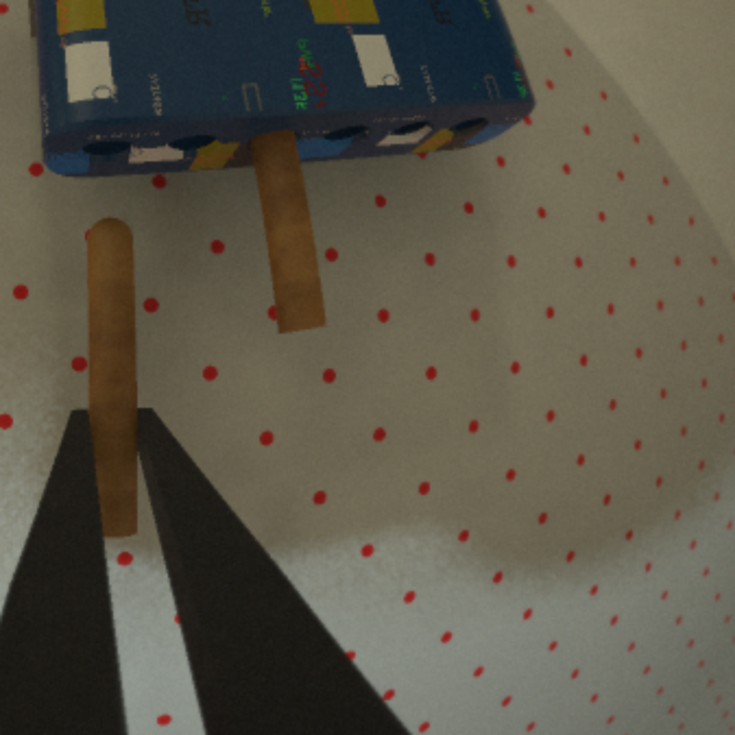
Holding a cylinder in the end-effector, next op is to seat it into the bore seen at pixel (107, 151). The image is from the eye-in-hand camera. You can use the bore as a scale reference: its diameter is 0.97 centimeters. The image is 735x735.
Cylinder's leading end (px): (109, 218)
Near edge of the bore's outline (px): (106, 142)
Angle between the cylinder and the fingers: 67.3°
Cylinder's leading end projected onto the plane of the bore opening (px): (105, 169)
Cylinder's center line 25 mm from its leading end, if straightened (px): (119, 339)

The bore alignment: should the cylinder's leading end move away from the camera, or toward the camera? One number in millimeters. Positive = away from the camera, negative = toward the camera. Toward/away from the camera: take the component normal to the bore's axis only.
-11.0

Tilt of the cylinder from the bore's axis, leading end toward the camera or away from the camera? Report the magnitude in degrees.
0.6° away
